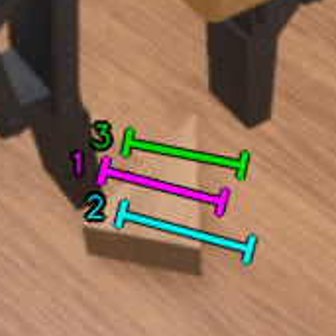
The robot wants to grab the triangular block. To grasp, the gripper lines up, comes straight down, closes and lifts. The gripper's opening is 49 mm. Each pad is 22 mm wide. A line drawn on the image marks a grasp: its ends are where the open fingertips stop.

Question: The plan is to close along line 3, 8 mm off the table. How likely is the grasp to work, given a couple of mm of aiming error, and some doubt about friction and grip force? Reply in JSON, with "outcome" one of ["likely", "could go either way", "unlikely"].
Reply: {"outcome": "likely"}
